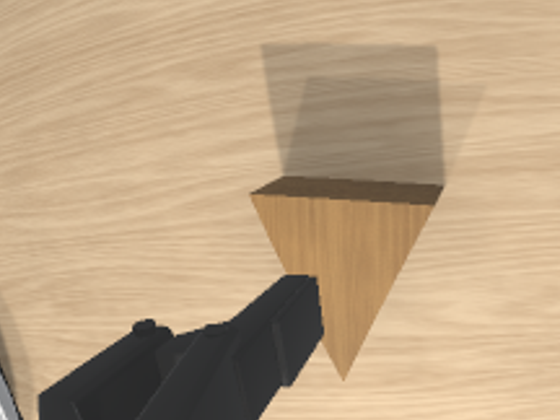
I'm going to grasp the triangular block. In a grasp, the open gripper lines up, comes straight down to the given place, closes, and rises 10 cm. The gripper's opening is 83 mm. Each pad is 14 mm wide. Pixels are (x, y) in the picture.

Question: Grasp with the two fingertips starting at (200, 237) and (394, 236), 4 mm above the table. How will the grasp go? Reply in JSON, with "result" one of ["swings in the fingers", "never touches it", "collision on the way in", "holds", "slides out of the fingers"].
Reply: {"result": "collision on the way in"}
